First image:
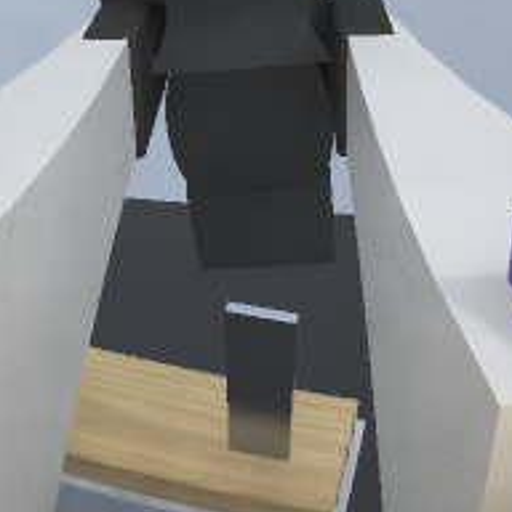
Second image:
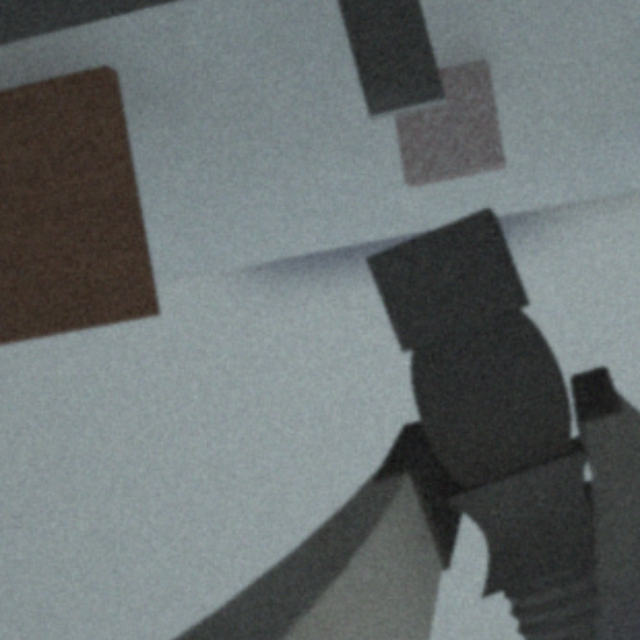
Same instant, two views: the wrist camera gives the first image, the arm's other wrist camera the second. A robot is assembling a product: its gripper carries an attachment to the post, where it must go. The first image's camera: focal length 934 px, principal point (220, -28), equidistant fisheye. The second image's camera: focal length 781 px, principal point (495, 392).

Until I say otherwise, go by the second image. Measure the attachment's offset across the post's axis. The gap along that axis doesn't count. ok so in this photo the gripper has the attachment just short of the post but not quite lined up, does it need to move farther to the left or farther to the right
farther to the right
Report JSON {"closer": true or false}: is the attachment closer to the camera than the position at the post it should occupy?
{"closer": true}
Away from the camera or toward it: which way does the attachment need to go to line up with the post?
away
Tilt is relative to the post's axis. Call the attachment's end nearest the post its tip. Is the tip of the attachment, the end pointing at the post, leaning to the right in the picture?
No
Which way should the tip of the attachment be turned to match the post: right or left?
Right
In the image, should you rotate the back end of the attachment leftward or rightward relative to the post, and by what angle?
Leftward, 6°
